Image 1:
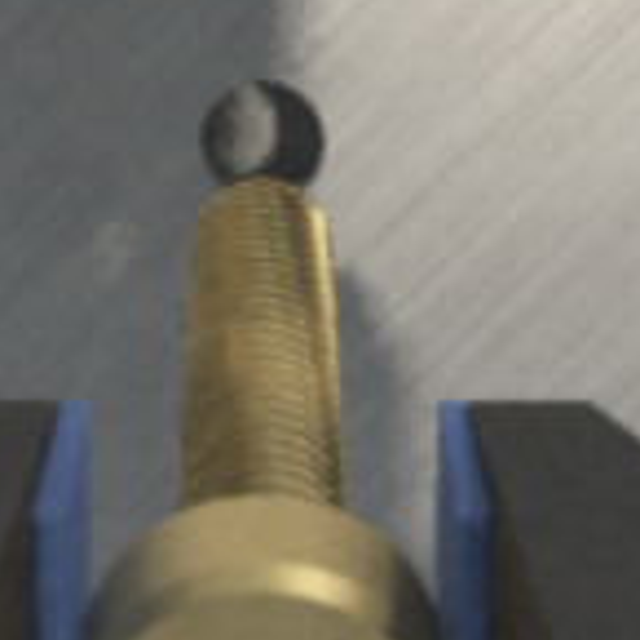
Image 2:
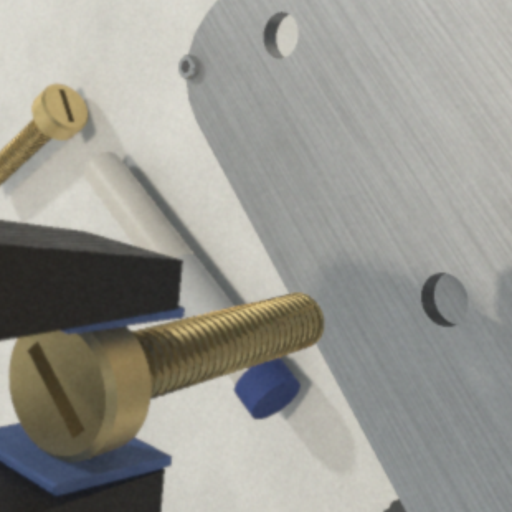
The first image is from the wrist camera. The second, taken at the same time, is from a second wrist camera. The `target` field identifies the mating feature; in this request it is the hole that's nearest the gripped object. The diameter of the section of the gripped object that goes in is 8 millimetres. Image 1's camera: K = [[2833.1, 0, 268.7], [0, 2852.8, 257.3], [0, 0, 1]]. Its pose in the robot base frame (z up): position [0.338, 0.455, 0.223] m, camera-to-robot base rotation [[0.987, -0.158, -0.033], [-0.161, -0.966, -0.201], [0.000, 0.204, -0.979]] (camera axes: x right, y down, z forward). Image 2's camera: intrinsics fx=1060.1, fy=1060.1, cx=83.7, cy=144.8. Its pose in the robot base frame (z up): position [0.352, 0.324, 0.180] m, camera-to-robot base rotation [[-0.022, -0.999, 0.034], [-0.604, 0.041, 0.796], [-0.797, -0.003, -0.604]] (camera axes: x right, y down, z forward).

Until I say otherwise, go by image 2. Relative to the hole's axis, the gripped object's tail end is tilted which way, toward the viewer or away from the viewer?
toward
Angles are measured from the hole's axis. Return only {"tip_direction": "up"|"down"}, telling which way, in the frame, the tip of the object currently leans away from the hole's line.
{"tip_direction": "up"}
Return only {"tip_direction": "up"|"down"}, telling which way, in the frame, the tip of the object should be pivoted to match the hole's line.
{"tip_direction": "down"}
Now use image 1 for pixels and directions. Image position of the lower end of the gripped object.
(261, 242)
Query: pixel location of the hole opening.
(262, 143)
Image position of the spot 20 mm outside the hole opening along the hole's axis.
(261, 198)
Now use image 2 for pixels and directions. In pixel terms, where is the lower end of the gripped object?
(300, 320)
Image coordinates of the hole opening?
(444, 299)
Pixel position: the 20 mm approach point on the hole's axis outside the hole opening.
(363, 311)
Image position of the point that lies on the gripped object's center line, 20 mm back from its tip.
(219, 343)
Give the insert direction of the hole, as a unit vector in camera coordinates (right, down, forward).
[0.80, 0.00, 0.60]
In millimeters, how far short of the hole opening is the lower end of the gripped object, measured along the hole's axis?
34 mm
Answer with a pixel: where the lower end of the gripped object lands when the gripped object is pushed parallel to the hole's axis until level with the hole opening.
(444, 299)
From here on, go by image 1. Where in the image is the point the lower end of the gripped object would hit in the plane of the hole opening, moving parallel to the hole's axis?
(262, 143)
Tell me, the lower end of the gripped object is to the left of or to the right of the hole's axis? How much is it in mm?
0 mm
